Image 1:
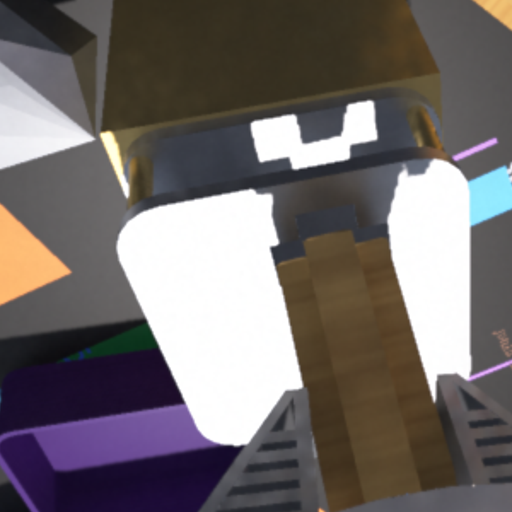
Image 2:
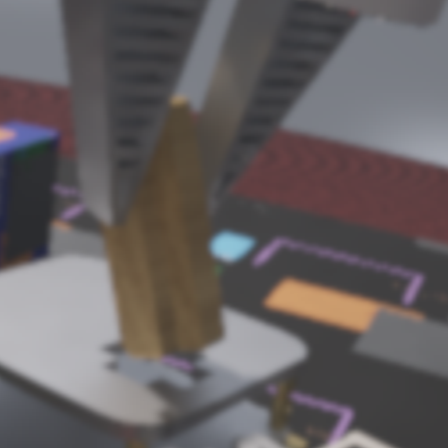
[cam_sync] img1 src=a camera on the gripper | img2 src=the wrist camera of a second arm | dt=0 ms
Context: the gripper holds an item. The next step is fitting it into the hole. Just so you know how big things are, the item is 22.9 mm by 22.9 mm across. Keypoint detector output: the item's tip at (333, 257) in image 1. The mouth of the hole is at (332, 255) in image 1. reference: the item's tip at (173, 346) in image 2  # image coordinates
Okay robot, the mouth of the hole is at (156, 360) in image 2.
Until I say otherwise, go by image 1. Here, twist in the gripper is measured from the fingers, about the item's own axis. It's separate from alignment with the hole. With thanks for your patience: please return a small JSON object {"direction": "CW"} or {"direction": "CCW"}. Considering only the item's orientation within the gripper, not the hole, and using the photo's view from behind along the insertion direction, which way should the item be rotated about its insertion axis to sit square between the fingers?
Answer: {"direction": "CW"}

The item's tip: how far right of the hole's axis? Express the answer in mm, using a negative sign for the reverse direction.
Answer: 0.0

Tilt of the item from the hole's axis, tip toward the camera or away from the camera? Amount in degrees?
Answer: Toward, 19°

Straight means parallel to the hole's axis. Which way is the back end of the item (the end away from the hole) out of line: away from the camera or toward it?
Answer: Away from the camera

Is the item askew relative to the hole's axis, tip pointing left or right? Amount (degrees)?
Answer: Left, 1°

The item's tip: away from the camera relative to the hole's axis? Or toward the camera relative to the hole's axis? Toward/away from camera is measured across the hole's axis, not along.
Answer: Toward

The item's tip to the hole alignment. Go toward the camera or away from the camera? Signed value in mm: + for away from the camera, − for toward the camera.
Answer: +4.2

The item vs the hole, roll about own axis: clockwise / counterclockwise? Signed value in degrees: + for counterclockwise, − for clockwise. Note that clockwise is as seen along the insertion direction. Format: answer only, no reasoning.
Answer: +3

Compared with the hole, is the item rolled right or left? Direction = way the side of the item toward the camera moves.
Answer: Left
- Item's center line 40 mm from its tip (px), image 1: (380, 443)
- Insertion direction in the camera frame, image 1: [-0.20, -0.71, 0.67]
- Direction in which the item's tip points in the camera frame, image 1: [-0.25, -0.89, 0.39]
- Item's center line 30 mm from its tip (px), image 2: (153, 216)
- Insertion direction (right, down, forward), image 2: [-0.08, 0.90, 0.43]
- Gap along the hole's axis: 5.3 mm
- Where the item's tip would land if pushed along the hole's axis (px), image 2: (170, 367)
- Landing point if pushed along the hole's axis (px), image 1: (329, 241)

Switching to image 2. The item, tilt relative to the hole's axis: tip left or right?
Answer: Right

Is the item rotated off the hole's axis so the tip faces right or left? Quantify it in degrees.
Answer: Right, 17°
